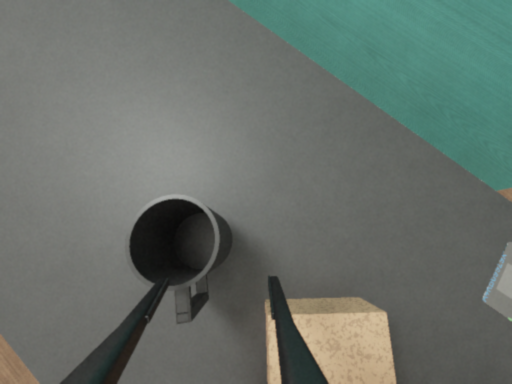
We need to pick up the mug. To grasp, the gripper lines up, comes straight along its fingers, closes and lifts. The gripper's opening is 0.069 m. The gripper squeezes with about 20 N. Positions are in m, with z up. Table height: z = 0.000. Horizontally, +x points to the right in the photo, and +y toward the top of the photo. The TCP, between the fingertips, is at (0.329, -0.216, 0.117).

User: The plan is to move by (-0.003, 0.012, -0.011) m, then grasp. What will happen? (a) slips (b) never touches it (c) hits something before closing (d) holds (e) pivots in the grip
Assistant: b

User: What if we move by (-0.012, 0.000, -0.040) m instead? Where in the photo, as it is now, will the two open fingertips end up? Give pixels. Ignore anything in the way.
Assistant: (173, 272) and (251, 270)

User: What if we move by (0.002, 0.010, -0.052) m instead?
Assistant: (193, 258) and (266, 257)
